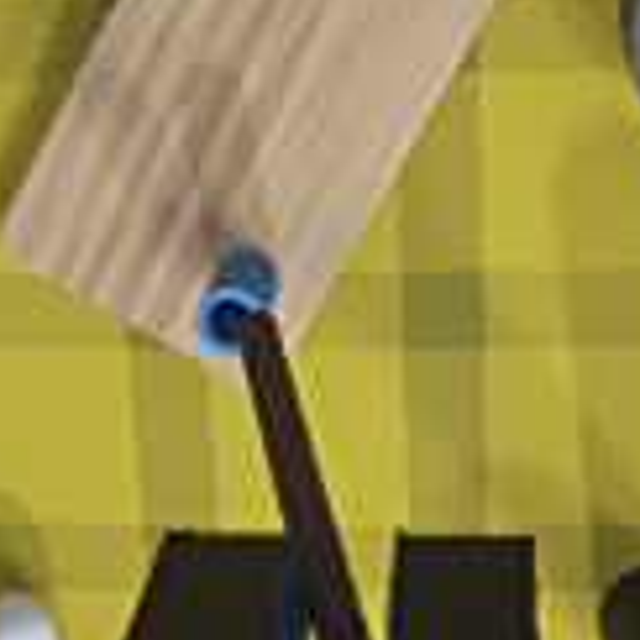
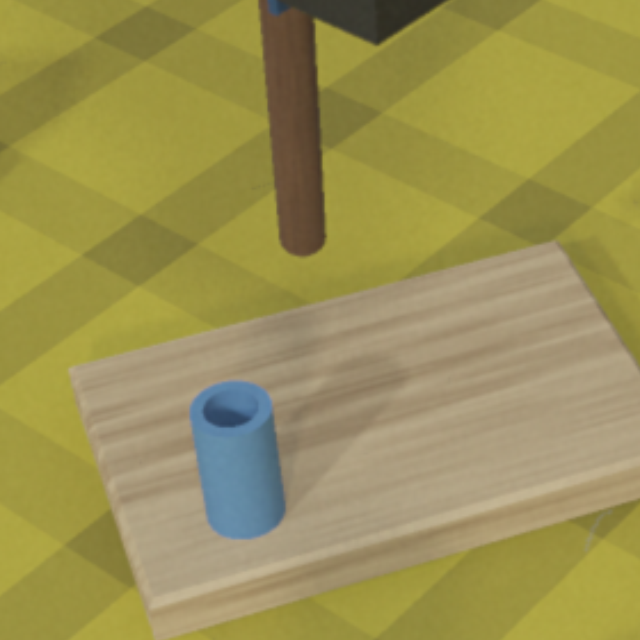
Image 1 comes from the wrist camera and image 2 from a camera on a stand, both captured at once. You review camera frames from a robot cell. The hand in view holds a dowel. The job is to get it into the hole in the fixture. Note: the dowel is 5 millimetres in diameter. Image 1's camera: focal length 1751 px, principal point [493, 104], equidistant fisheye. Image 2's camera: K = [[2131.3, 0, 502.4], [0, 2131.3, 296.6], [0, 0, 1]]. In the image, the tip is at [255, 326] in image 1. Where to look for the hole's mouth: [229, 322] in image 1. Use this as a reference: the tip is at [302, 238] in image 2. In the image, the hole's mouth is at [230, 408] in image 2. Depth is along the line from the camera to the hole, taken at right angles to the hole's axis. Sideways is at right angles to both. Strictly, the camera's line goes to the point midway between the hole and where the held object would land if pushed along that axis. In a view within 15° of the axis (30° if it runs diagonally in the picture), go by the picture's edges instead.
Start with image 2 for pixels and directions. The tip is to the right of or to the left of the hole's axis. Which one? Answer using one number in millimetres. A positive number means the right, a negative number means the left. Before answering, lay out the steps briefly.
Tip at [302, 238], hole at [230, 408]
Gap along the axis ≈ 22.6 mm
Pushed straight in, it lands at [320, 395]
Its miss has a component of 91.1 px to the right
Scale that way ≈ 8.96 px/mm
Offset = 91.1 / 8.96 = 10.2 mm
So: 10.2
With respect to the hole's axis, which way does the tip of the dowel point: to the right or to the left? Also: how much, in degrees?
1° left
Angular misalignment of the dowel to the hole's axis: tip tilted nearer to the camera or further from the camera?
further
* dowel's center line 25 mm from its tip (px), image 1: [290, 454]
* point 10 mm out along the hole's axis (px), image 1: [218, 350]
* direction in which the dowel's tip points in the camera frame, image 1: [-0.25, -0.41, 0.88]
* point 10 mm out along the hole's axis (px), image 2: [220, 341]
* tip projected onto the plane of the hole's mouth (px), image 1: [278, 265]
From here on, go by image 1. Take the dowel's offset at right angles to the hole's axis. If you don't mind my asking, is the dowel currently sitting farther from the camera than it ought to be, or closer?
closer
